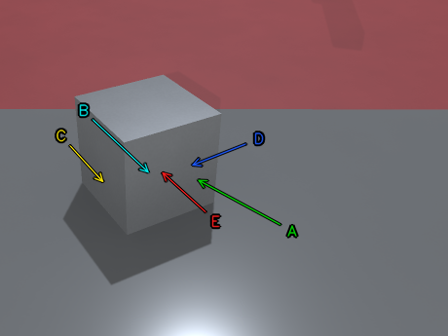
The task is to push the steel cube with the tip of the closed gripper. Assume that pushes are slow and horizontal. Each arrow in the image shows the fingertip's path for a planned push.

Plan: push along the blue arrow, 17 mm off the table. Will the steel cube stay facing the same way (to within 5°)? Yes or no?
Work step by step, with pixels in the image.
The push goes from [245, 144] to [192, 164].
In the image, it goes mostly left.
The center of mass is at [146, 150].
The push's line passes below the center of mass.
Pushing left, below the center of mass, turns it clockwise.
Answer: No
